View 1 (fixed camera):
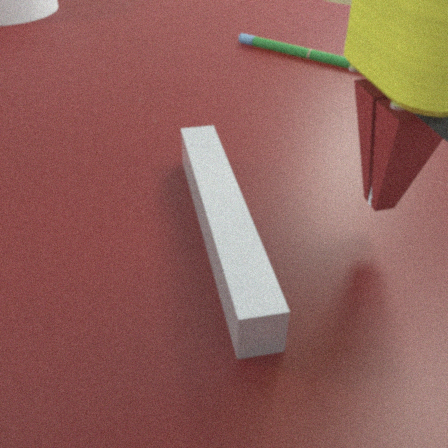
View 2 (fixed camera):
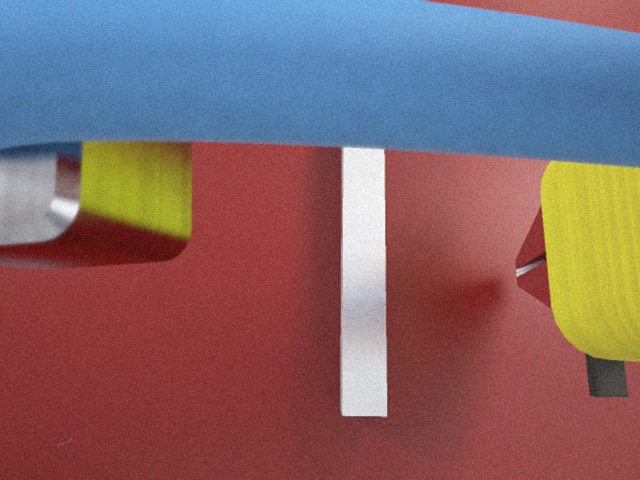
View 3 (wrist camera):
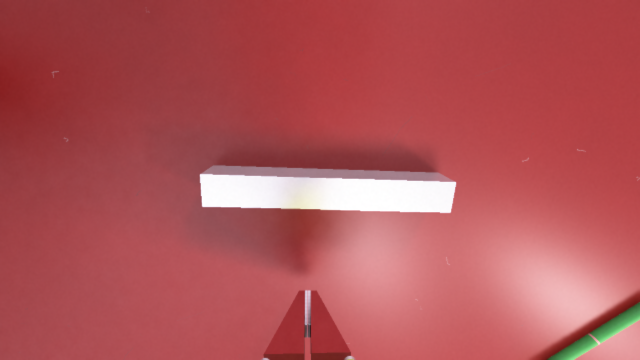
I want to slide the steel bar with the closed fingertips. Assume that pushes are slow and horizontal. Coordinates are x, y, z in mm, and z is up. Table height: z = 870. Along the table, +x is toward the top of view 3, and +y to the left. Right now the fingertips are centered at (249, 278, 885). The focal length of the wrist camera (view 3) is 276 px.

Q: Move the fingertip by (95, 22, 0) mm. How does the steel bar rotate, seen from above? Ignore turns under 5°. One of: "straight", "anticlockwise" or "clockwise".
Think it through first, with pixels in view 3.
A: The push goes from (307, 296) to (261, 139).
In view 3, it goes mostly up.
The center of mass is at (328, 188).
The push's line passes left of the center of mass.
Pushing up, left of the center of mass, turns it clockwise.
Answer: clockwise

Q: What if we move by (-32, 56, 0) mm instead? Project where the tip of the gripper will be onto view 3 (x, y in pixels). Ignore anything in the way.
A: (220, 341)

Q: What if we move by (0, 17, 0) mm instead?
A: (278, 296)
